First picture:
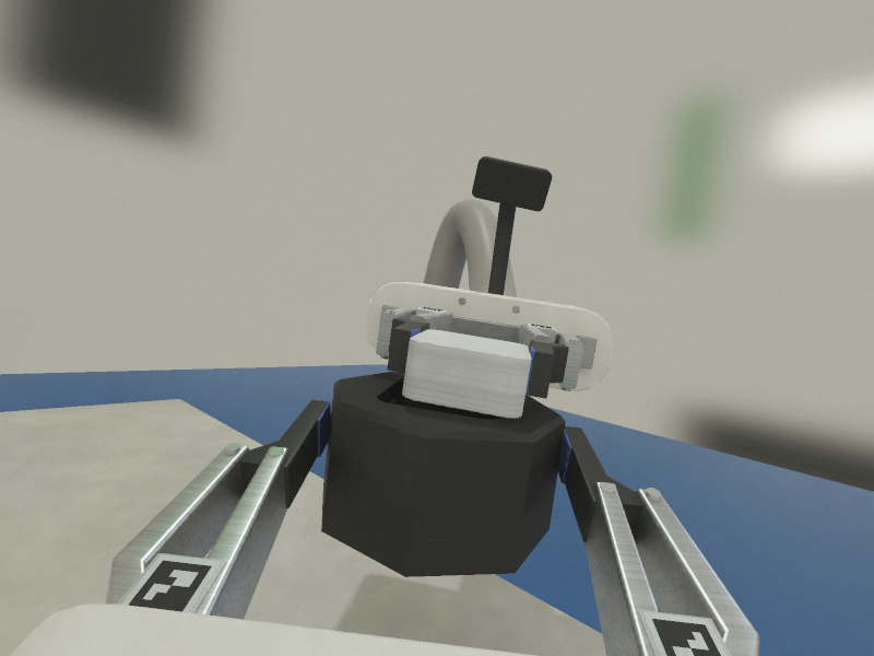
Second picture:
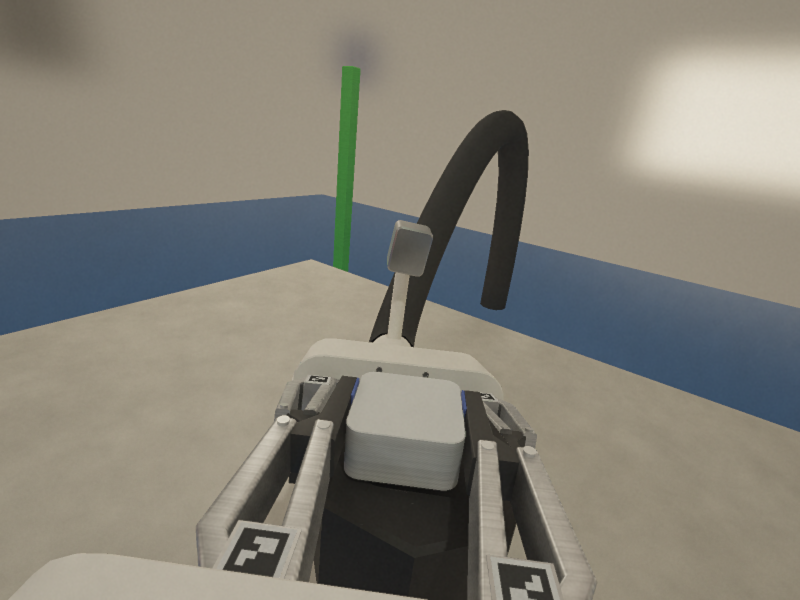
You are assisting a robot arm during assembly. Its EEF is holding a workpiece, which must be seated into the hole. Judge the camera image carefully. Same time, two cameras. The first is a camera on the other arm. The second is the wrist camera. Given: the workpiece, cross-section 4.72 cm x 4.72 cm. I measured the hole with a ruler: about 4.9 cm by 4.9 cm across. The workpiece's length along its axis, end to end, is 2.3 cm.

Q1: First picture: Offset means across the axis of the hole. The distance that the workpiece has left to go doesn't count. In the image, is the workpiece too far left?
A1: No
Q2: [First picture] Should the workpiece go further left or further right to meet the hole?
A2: left
